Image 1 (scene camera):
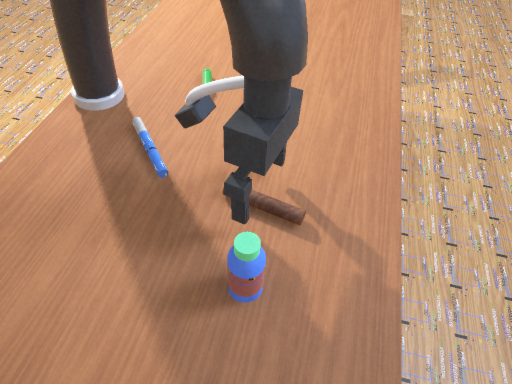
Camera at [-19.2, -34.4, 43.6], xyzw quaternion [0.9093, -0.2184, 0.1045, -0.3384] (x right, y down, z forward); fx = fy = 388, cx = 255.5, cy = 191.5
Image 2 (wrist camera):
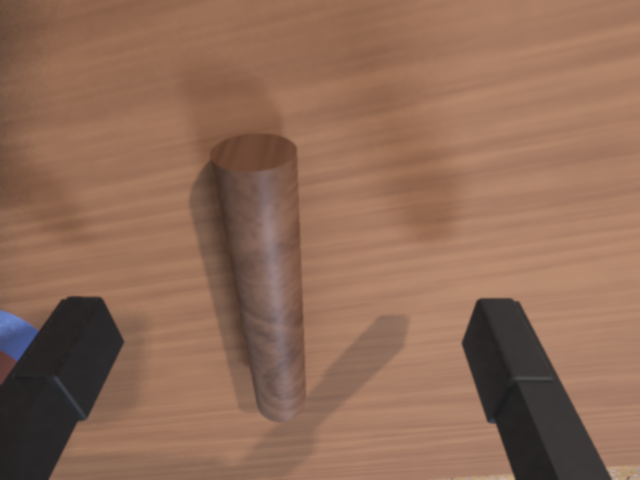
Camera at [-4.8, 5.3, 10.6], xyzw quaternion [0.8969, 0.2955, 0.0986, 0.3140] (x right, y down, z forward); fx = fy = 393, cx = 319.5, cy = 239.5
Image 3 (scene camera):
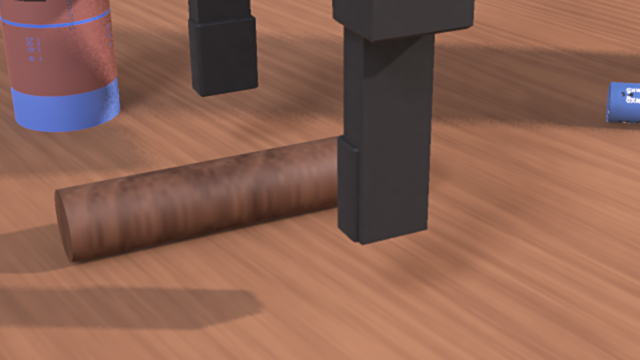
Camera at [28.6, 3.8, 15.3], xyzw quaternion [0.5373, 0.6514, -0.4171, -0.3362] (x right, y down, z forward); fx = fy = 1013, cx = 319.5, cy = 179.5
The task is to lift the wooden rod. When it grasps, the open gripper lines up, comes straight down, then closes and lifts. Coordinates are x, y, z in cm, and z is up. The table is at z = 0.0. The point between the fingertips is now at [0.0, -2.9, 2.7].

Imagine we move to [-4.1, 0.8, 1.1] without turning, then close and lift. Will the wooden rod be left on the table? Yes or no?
No
